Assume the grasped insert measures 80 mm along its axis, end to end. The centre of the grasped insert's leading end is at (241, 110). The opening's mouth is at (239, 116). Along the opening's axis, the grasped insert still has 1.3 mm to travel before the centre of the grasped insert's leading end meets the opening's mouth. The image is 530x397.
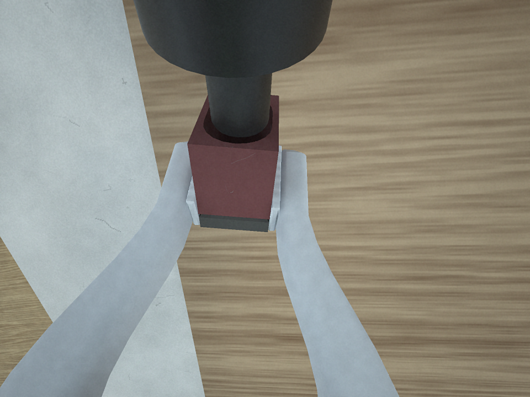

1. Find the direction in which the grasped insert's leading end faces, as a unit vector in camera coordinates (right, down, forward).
[-0.04, 0.60, 0.80]
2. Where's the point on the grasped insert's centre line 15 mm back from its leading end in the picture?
(238, 24)
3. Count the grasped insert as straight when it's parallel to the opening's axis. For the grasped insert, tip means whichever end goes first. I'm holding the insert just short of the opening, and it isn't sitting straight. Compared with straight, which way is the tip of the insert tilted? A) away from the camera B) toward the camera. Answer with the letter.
A
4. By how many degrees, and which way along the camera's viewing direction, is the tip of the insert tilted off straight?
7° away from the camera
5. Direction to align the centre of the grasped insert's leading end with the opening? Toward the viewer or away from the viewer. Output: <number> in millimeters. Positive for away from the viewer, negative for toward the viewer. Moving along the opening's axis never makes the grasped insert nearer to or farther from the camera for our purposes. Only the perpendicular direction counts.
0
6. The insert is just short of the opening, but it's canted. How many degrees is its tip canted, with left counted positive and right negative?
-2°
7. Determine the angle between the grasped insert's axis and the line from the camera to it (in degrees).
55 deg
